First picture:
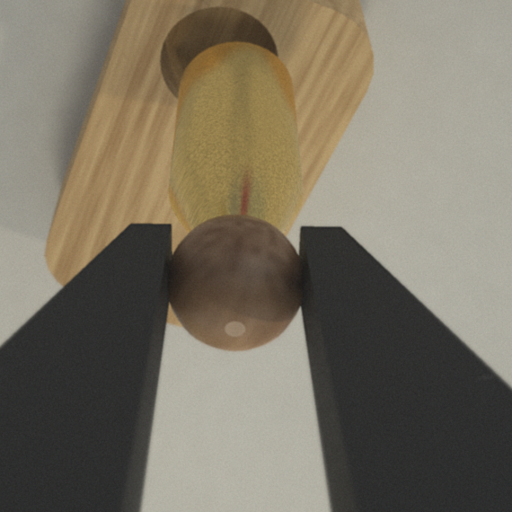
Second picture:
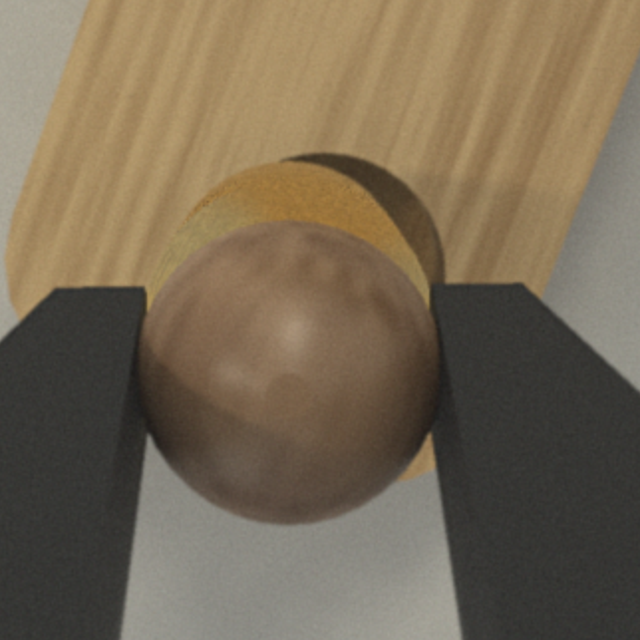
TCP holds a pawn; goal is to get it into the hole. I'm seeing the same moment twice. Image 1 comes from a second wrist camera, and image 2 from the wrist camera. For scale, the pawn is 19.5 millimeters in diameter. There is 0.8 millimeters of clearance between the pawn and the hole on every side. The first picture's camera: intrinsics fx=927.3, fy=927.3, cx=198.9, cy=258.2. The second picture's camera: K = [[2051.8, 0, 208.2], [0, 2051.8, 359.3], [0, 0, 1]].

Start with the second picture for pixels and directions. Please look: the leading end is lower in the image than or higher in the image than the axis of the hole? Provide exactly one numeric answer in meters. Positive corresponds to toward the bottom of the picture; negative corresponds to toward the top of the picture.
-0.0005
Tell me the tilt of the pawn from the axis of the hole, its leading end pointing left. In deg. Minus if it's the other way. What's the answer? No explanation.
0
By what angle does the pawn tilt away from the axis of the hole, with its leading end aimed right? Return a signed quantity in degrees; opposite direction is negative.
0
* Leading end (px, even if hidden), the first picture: (236, 93)
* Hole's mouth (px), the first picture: (219, 63)
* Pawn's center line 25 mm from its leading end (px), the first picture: (235, 174)
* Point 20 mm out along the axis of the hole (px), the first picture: (217, 119)
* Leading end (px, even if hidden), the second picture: (287, 281)
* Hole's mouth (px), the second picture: (323, 275)
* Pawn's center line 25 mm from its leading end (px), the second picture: (288, 318)
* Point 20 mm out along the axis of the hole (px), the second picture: (327, 301)
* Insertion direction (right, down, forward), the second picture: [0.04, -0.14, 0.99]
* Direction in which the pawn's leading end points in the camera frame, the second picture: [0.04, -0.14, 0.99]
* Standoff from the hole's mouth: 0.0102 m
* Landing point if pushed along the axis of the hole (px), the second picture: (287, 268)
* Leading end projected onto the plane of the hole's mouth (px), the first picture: (236, 66)
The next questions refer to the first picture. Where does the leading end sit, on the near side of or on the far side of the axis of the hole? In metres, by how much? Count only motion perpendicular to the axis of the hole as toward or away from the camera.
0.0006 m to the far side
